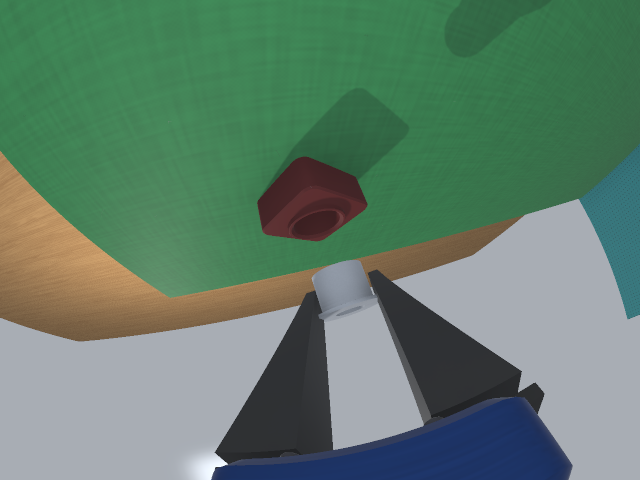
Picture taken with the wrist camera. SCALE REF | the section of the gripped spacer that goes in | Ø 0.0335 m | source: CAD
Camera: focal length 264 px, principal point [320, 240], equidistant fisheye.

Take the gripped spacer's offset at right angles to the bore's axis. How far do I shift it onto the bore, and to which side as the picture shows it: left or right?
2.8 mm to the left
